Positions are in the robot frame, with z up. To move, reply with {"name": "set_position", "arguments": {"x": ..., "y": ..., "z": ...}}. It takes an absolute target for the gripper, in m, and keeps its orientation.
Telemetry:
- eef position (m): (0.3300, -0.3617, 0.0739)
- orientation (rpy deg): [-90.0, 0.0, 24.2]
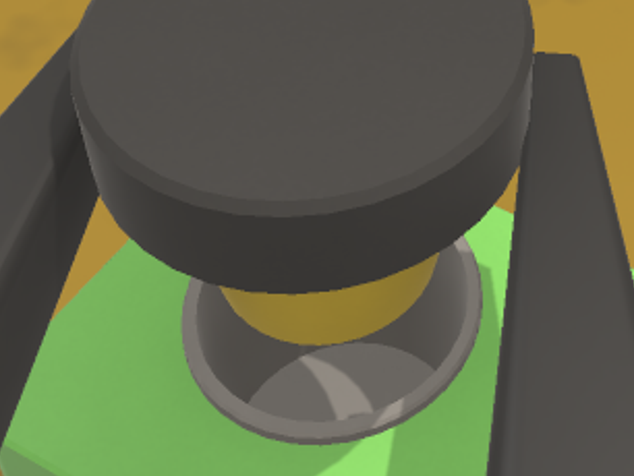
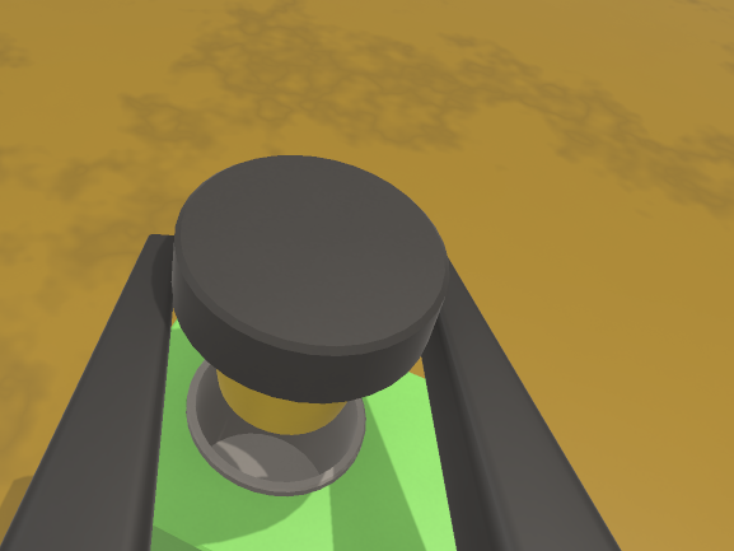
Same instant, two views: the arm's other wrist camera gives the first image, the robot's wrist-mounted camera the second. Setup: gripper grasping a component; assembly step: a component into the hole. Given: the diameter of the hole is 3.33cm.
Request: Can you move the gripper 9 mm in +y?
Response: {"name": "set_position", "arguments": {"x": 0.3300, "y": -0.3527, "z": 0.0739}}

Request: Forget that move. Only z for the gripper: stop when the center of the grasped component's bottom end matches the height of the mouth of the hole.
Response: {"name": "set_position", "arguments": {"x": 0.3300, "y": -0.3617, "z": 0.0637}}
